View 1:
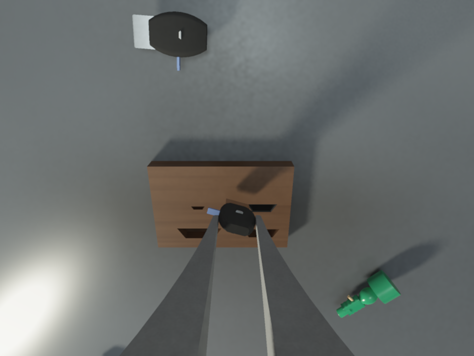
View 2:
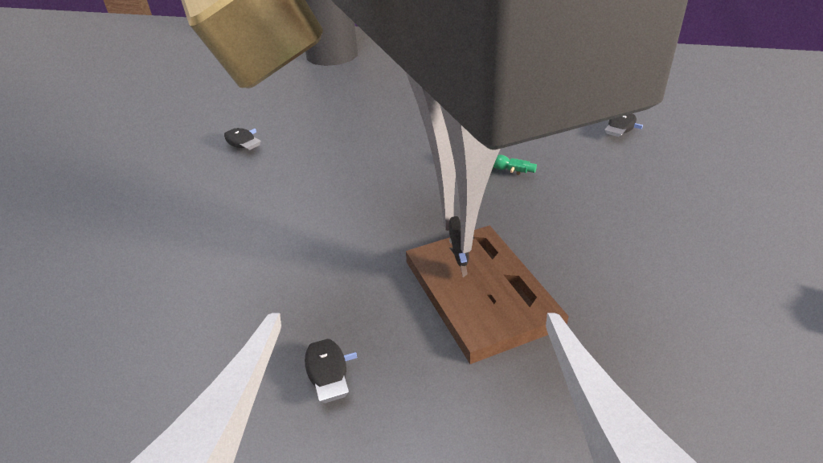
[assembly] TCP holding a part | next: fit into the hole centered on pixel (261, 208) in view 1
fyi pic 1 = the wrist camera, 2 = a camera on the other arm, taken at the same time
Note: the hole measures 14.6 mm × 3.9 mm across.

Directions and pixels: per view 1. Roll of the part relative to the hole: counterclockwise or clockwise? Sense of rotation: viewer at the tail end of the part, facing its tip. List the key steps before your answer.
Across its tip, its midline runs from (226, 200) to (246, 206)
Matched to the hole, that would run from (226, 203) to (247, 203)
So it's rolled about 16° clockwise
=> Clockwise
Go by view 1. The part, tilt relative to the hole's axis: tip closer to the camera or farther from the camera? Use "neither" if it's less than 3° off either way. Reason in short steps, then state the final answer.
If it were straight, the part would be seen about 29° from end-on
It's seen about 21° from end-on
Its tail end leans 29 - 21 = 8° closer to the camera, so its tip points farther from the camera
=> Farther
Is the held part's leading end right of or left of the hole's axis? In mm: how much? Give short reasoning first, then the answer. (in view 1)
Tip at (236, 203), hole at (261, 208)
Gap along the axis ≈ 3.6 mm
Pushed straight in, it lands at (236, 200)
Its miss has a component of 24.4 px left
Scale that way ≈ 1.87 px/mm
Offset = 24.4 / 1.87 = 13.0 mm
=> Left, 13.0 mm
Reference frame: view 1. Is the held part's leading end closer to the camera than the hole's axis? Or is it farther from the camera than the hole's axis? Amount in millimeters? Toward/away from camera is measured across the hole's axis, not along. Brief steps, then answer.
View 1: tip at (236, 203), hole at (261, 208)
View 2: tip at (463, 268), hole at (459, 255)
Let g be the gap along the axis, d the offset away from view 1's camera, and s the offset to the right in view 1
s ≈ -13.0 mm
In view 1 it looks -4.3 mm out along the axis: 0.5 g + 0.86 d + 0.07 s = -4.3
In view 2 it looks -6.7 mm out along the axis: 0.75 g + 0.35 d + 0.56 s = -6.7
Solving: g = 3.6 mm, d = -6.0 mm
=> Closer, 6.0 mm
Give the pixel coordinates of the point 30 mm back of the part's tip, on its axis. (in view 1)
(237, 229)
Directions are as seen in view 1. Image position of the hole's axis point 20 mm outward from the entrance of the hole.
(265, 229)
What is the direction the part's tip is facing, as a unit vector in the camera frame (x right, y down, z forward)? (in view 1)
[-0.01, -0.27, 0.96]
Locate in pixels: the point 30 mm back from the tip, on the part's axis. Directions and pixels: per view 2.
(455, 223)
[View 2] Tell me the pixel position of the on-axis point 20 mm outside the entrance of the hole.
(460, 224)
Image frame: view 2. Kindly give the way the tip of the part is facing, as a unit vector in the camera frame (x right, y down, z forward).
[0.17, 0.73, 0.66]
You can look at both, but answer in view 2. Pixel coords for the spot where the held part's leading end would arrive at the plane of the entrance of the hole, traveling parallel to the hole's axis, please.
(463, 274)
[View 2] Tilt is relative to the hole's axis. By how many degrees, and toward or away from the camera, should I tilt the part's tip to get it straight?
3 degrees, toward the camera.
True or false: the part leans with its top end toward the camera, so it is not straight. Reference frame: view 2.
True
